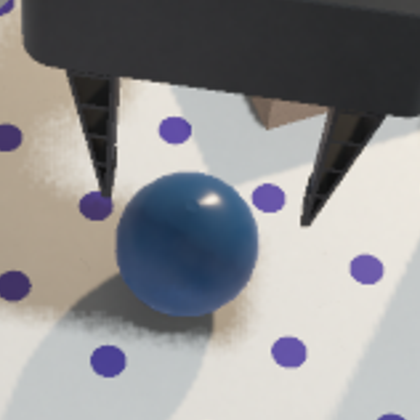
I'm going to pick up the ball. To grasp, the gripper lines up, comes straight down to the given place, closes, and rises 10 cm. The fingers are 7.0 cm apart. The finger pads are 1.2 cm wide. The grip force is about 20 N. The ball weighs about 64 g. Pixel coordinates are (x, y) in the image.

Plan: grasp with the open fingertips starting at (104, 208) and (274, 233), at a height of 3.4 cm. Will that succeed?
Yes
